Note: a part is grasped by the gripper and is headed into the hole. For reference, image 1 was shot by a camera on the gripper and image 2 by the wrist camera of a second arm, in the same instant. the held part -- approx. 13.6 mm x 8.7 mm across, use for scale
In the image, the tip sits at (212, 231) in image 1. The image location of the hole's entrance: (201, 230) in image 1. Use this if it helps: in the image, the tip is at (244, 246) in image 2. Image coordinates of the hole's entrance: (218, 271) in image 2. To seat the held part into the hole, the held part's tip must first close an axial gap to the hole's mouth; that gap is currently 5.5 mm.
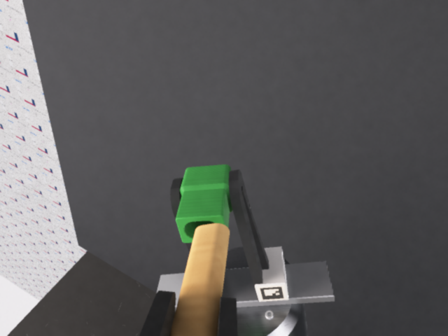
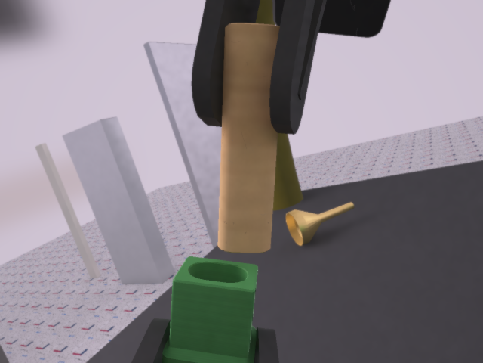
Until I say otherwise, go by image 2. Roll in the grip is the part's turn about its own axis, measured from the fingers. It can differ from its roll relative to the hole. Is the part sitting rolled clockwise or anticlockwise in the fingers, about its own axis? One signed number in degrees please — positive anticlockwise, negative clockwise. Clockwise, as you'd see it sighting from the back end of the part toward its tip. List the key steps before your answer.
Across its tip, its midline runs from (218, 246) to (269, 247)
Square in the fingers, that would run from (220, 242) to (269, 251)
So it's rolled about 22° anticlockwise
Answer: 22
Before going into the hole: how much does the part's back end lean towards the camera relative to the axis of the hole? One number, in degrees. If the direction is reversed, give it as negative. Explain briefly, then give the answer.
Tip at (244, 246)
50 mm back along its center line: (254, 41)
If it were straight, that would be at (263, 42)
The difference has a component of 0.0 px nearer to the camera
At about 0.94 px/mm, that's 0.0 / 0.94 = 0.0 mm
Its back end leans asin(0.0 / 50) = 0° that way
Answer: 0
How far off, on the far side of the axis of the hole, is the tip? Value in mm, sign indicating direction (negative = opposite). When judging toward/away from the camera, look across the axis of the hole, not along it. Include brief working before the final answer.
Image 2: tip at (244, 246), hole at (218, 271)
Image 1: tip at (212, 231), hole at (201, 230)
Let g be the gap along the axis, d the offset away from image 2's camera, and s the offset to the right in image 2
s ≈ 6.0 mm
In image 2 it looks 6.5 mm out along the axis: 0.9 g + 0.44 d - 0.02 s = 6.5
In image 1 it looks -0.1 mm out along the axis: 0.72 g - 0.64 d - 0.26 s = -0.1
Solving: g = 5.5 mm, d = 3.9 mm
Answer: 3.9
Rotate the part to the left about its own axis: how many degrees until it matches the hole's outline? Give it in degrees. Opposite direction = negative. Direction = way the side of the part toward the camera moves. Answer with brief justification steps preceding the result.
Across its tip, its midline runs from (218, 246) to (269, 247)
Matched to the hole, that would run from (218, 244) to (270, 249)
So it's rolled about 10° to the right
Answer: 10
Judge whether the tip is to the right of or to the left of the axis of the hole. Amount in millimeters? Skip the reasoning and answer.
6.0 mm right
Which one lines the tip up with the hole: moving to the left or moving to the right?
left
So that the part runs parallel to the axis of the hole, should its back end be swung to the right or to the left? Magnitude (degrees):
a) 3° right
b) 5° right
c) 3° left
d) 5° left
a
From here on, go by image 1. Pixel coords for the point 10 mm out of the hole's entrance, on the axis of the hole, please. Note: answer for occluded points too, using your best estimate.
(198, 249)
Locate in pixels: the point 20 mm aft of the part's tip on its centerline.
(204, 275)
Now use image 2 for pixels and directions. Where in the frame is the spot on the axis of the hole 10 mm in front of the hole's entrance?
(221, 233)
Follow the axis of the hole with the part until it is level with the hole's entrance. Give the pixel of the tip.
(242, 266)
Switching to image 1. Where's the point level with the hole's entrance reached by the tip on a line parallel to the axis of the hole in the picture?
(213, 221)
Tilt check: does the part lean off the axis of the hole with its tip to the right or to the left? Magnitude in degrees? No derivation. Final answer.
2° right
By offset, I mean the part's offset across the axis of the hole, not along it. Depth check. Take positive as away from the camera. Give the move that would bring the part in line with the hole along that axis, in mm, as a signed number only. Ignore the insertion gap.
+5.8
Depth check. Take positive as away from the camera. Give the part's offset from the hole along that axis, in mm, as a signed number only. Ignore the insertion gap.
-5.8
